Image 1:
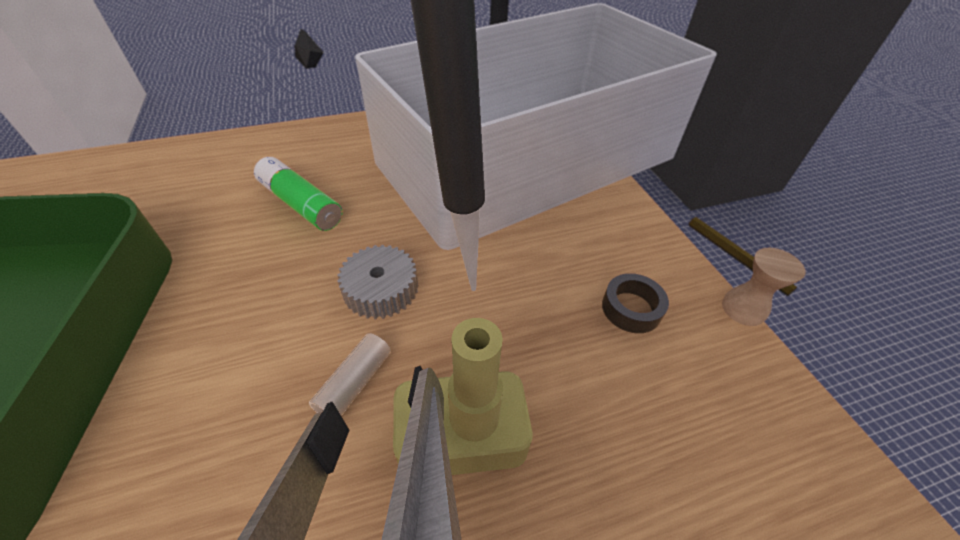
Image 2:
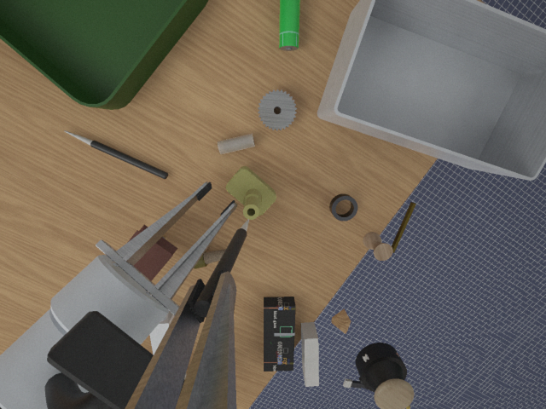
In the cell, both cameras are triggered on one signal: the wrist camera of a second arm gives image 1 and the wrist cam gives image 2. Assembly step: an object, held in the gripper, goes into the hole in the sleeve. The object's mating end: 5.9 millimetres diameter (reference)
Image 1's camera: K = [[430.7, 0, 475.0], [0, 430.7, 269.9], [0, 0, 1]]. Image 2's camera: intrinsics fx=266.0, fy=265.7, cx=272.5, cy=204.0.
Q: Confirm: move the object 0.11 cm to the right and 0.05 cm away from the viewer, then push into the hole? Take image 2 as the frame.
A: Not yet. Swing the object's tail end 6° to the right, pivoting on its leading end. Then make that move, and slide it straight in.

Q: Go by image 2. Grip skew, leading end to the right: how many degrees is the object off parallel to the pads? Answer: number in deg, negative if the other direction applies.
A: 6
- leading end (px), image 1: (473, 288)
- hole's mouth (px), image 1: (477, 338)
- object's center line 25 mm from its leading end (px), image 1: (465, 214)
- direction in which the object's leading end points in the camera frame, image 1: [0.06, 0.60, 0.80]
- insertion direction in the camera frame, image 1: [-0.02, 0.67, 0.75]
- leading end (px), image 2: (248, 219)
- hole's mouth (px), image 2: (251, 212)
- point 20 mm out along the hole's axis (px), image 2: (249, 219)
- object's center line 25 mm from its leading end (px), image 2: (242, 231)
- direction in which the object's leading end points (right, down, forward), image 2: [0.08, -0.27, 0.96]
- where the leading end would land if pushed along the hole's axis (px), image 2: (249, 211)
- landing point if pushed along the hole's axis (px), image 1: (472, 339)

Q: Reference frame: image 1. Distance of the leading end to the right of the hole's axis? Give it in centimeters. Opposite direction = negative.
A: -0.12
